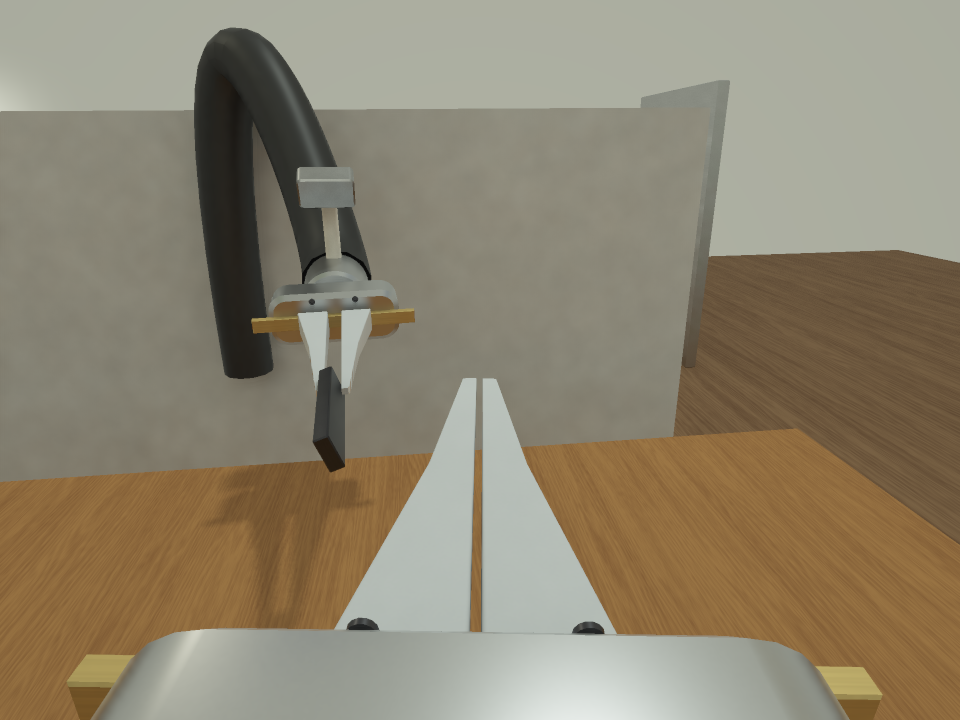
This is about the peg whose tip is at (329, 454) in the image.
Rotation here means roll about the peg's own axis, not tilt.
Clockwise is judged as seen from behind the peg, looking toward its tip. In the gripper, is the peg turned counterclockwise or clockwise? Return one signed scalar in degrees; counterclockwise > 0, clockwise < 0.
-19

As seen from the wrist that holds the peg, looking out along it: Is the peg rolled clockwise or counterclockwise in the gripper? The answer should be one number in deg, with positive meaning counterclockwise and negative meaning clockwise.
-19
